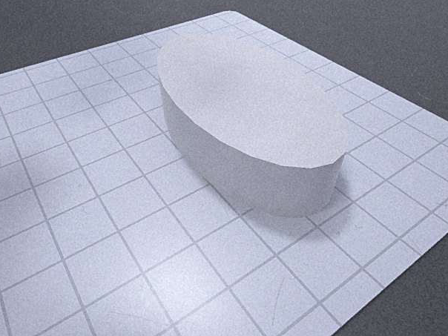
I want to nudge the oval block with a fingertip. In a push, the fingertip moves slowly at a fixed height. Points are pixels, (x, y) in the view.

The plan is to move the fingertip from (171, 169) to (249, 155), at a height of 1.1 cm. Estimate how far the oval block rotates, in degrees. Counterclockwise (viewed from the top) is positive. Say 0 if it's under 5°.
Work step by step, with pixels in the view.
In the view, it goes mostly right.
The center of mass is at (238, 109). Projected to the push's height, it's at (238, 119).
The push's line passes below the center of mass.
Pushing right, below the center of mass, turns it counterclockwise.
Answer: 24
